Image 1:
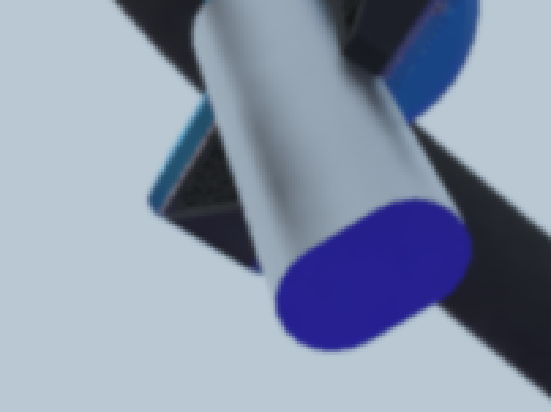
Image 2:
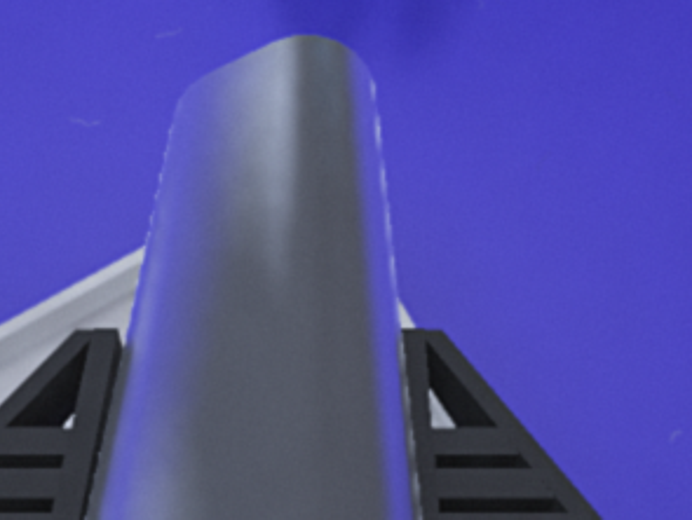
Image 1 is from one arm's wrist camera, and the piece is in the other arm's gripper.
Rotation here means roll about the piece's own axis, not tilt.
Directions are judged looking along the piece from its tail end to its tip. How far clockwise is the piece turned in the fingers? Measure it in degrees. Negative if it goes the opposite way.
-27.4
